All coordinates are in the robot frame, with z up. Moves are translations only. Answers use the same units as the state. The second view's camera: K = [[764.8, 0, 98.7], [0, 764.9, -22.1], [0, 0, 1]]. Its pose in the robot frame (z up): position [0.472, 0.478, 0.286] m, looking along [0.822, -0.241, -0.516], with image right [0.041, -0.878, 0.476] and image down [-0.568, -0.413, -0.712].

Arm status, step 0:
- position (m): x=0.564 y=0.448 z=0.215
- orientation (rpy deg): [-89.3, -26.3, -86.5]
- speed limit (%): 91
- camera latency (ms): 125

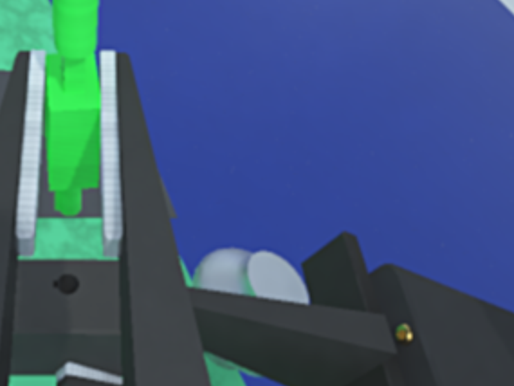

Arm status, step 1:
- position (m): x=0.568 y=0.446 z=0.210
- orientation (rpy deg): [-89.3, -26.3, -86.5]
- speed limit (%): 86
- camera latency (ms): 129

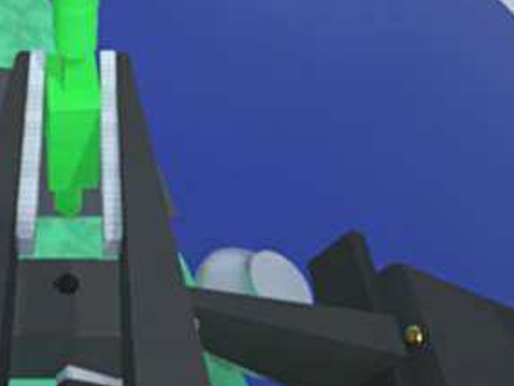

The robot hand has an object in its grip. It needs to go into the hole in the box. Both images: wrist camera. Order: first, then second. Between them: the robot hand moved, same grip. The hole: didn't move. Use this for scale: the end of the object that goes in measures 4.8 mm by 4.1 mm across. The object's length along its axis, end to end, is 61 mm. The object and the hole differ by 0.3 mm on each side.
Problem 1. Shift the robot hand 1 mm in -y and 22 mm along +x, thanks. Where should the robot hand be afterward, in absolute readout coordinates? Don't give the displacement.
x=0.590 y=0.445 z=0.210
